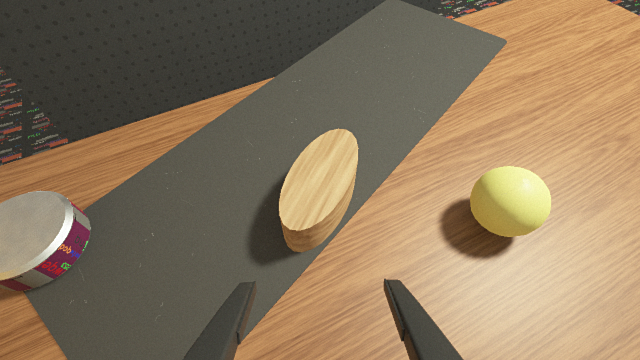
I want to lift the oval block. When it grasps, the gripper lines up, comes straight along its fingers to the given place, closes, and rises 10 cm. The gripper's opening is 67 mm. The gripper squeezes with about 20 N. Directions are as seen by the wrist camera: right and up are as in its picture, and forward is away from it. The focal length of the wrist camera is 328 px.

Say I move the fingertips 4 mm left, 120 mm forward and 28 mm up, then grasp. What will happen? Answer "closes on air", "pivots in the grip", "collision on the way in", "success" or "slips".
success

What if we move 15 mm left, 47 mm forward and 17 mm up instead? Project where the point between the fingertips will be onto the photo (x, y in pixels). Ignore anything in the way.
(298, 237)

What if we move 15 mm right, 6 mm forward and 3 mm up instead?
(347, 276)

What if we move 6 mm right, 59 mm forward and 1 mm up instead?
(328, 256)

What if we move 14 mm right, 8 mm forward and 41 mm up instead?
(346, 206)
